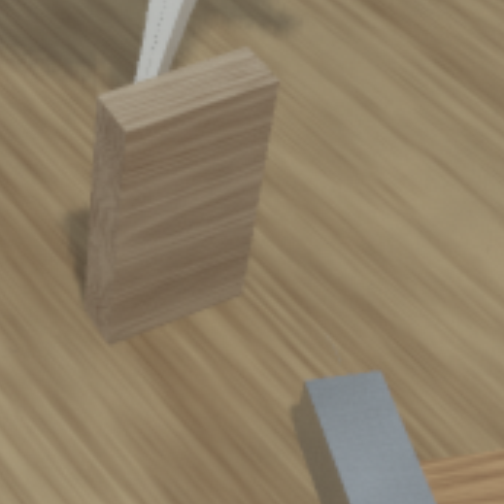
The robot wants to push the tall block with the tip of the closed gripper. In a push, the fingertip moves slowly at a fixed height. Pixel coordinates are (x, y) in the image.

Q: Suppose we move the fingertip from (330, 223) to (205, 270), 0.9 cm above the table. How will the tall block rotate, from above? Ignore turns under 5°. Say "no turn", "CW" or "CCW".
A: no turn
